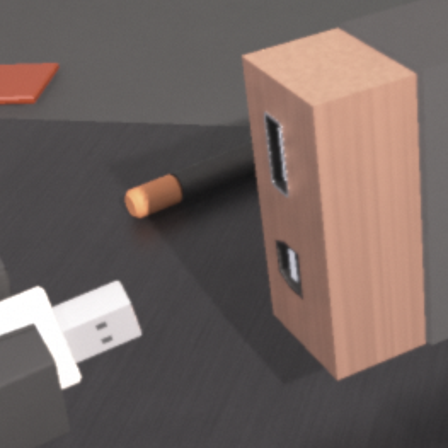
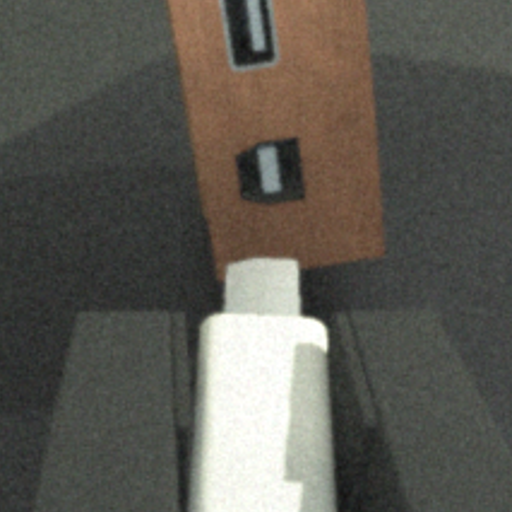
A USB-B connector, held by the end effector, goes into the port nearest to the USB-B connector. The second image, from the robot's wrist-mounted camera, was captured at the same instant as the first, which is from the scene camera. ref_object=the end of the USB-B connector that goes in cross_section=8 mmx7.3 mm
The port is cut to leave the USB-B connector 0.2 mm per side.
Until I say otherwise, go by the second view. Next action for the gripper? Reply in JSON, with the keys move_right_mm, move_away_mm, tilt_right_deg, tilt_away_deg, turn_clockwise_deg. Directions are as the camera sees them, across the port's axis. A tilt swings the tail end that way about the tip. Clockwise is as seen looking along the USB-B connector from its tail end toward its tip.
{"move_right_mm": 4.1, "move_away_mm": 1.2, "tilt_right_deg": 7, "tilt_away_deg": -8, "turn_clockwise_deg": -10}
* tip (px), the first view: [129, 304]
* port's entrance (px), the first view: [288, 266]
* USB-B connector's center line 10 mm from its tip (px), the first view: [73, 328]
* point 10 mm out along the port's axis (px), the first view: [237, 285]
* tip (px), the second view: [259, 285]
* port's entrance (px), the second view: [270, 173]
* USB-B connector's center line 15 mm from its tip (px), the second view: [259, 389]
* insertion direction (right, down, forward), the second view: [-0.03, -0.56, 0.83]
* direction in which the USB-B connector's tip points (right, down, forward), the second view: [0.06, -0.68, 0.73]
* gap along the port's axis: 28.0 mm
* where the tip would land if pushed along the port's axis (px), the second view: [238, 171]
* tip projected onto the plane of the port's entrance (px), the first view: [277, 251]
